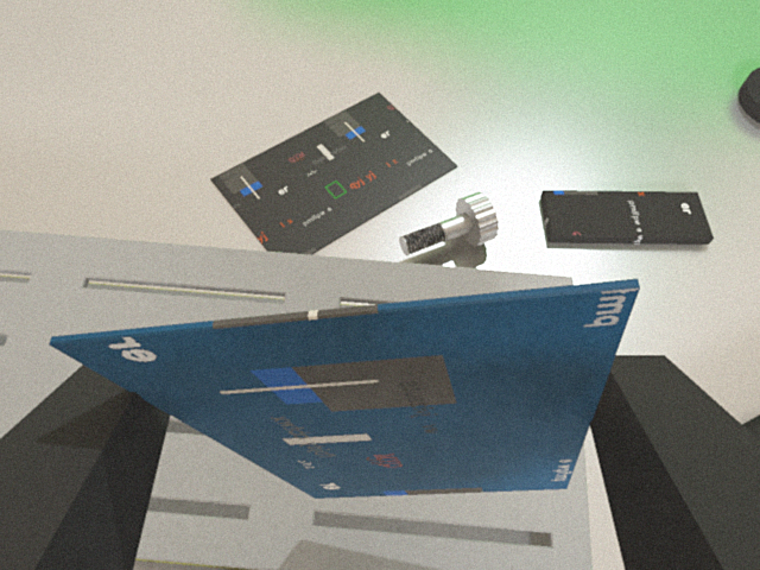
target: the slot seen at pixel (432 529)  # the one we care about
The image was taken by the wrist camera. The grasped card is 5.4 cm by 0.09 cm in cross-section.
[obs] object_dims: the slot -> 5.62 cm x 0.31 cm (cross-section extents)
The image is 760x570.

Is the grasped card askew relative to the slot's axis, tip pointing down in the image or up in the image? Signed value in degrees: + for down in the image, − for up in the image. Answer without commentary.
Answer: 4
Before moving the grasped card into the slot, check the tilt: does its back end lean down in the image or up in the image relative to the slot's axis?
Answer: up
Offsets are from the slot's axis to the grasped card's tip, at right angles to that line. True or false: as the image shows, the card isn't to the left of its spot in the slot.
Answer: False
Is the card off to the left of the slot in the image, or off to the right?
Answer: It's off to the left.
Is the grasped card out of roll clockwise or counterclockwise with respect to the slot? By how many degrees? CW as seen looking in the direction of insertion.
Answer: counterclockwise, 5°
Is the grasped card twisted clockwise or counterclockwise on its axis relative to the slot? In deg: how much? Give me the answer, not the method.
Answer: counterclockwise, 5°
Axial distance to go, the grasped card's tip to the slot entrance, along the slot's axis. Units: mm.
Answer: Unclear when looking along the axis: roughly 10 to 26 mm. A side view would settle it.
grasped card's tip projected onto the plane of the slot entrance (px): (428, 499)
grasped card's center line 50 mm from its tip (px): (392, 427)
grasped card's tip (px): (436, 492)
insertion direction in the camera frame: [-0.02, 0.42, 0.91]
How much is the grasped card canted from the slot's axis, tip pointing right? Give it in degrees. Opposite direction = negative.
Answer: 13
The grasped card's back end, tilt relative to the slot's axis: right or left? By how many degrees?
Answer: left, 13°
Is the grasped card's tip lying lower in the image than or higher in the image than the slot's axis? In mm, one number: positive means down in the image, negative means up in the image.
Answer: -6.5
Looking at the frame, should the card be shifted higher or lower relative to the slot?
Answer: Lower
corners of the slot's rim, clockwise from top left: (314, 511), (551, 532), (552, 546), (312, 525)
